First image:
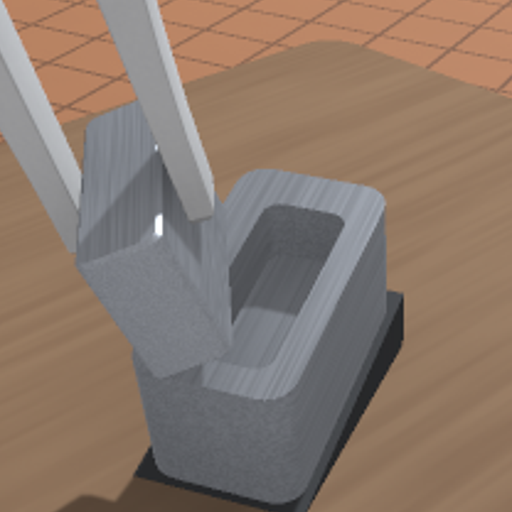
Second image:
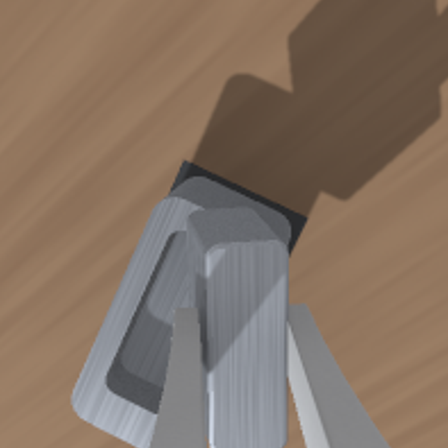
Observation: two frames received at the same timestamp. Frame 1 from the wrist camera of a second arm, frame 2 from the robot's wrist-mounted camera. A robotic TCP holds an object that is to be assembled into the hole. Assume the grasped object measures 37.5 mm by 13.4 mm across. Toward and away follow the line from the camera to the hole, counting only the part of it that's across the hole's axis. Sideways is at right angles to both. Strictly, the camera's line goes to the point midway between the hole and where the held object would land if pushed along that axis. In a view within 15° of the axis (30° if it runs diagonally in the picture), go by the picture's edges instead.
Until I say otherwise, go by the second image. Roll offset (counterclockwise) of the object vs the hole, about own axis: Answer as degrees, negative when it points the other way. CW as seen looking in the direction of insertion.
25.2

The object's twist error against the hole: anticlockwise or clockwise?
The twist error is anticlockwise.

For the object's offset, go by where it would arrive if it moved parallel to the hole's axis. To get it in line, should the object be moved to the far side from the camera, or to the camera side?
To the far side from the camera, 12.6 mm.

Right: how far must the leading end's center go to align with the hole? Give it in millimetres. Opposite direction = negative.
-6.9

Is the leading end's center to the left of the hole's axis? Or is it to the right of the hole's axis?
right

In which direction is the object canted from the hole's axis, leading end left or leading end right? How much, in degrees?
left, 17.4°

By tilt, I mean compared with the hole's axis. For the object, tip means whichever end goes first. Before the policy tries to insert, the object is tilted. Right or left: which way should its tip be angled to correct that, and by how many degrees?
Right, 17.4 degrees
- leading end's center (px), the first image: [191, 288]
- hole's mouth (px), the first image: [268, 281]
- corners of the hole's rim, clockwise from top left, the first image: [268, 201], [349, 216], [268, 372], [179, 352]
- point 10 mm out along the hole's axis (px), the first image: [263, 235]
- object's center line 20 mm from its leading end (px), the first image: [133, 196]
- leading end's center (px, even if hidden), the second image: [222, 302]
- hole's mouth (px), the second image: [169, 324]
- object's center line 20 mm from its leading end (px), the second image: [243, 342]
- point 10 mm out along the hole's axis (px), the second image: [158, 342]
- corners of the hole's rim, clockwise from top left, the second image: [173, 225], [242, 258], [165, 419], [100, 387]
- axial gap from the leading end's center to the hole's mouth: 6.9 mm
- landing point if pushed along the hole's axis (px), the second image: [228, 291]
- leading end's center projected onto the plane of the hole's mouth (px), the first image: [197, 319]
